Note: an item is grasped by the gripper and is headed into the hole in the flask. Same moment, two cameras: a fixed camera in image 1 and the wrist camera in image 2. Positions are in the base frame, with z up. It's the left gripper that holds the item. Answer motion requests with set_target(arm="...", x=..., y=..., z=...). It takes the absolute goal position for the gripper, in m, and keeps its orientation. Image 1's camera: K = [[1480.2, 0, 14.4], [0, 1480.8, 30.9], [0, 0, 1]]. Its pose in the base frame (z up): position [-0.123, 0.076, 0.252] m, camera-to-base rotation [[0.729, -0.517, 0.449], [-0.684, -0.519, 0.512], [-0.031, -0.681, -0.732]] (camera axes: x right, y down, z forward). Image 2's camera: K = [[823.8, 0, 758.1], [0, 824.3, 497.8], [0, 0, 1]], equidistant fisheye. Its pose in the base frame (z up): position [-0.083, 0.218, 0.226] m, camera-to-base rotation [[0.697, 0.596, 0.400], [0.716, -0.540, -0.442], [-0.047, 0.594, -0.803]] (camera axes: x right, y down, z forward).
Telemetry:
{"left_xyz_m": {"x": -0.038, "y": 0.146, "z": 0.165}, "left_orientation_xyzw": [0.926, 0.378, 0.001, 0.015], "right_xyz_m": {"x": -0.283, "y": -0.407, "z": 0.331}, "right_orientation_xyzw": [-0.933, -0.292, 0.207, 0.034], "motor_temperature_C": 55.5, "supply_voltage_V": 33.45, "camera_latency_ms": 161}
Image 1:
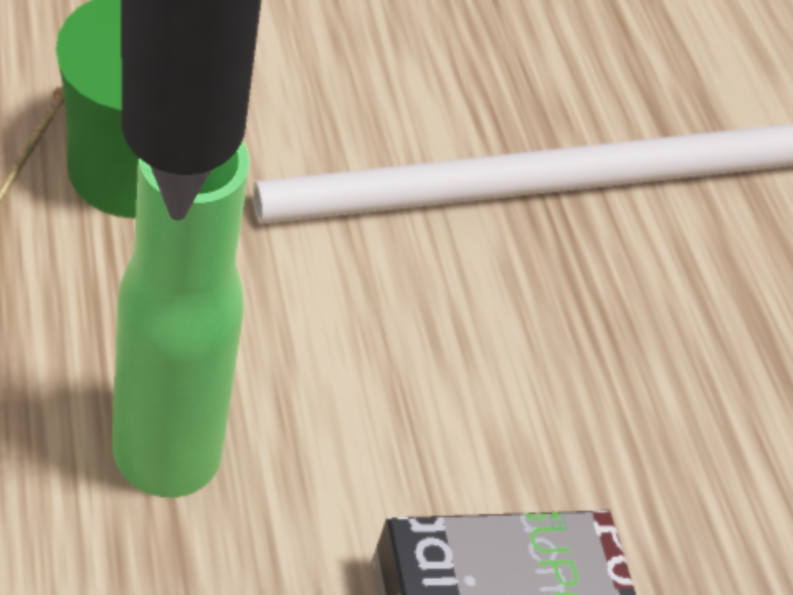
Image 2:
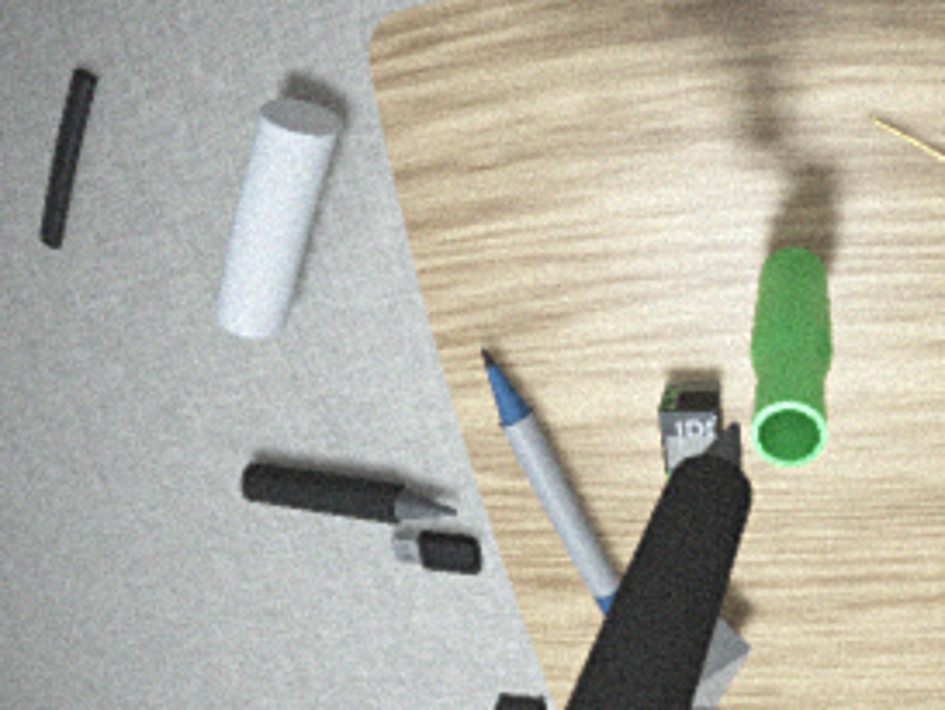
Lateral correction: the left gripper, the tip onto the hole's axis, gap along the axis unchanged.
set_target(arm="left", x=-0.028, y=0.152, z=0.165)
